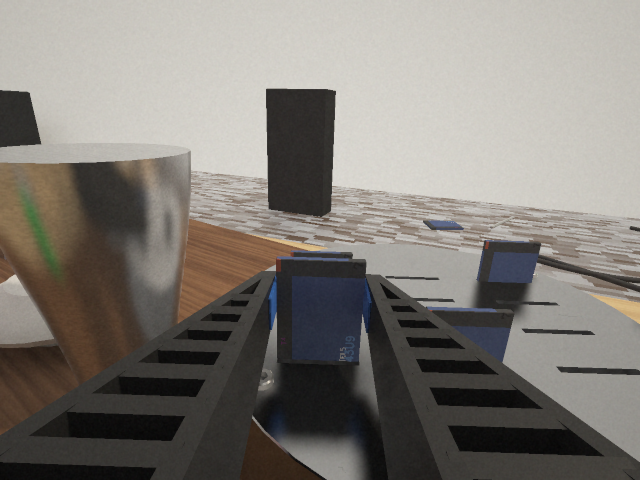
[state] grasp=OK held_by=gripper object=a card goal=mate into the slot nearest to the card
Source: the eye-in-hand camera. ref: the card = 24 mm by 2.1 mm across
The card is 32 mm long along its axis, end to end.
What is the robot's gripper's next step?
It's lined up and straight, so guide it straight in.

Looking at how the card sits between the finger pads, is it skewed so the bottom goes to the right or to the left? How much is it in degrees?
0 deg

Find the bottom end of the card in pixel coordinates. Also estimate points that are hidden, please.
[317, 358]

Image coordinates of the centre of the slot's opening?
[318, 361]

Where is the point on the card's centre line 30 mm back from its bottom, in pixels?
[321, 265]

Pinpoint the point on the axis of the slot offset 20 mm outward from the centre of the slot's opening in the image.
[320, 302]

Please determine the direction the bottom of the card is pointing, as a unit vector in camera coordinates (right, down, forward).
[-0.03, 0.94, 0.33]

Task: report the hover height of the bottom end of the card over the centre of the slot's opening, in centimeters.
0.10 cm

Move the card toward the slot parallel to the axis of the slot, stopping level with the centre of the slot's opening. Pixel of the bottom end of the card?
[317, 361]

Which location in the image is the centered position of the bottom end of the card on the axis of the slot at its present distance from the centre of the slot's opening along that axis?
[318, 358]

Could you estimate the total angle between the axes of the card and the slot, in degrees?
0 deg
